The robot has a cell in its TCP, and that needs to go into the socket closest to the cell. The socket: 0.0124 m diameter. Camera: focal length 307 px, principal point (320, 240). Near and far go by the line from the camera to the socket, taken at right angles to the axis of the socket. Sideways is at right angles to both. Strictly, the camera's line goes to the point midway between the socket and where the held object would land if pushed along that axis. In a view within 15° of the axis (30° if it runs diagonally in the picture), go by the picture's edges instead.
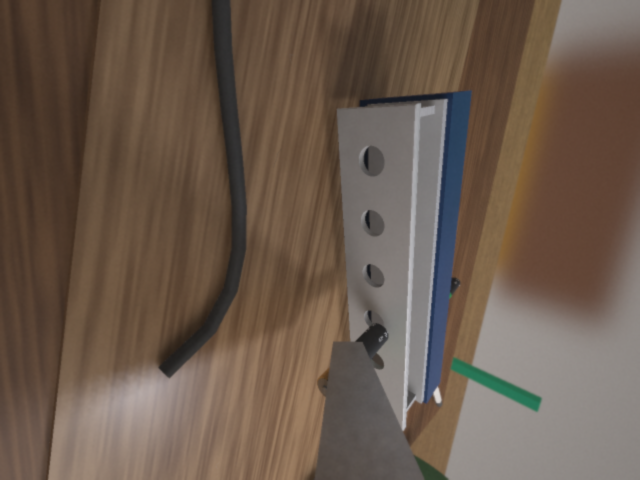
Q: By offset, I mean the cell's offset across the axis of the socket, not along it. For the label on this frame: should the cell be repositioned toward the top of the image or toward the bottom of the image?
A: Top

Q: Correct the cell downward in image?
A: No

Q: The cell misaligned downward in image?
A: Yes

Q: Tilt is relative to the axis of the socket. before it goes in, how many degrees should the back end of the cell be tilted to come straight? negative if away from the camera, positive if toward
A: -7°

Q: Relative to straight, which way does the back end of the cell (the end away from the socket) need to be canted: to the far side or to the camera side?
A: Far side

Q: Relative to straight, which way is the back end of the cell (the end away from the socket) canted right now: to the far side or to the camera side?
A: Camera side
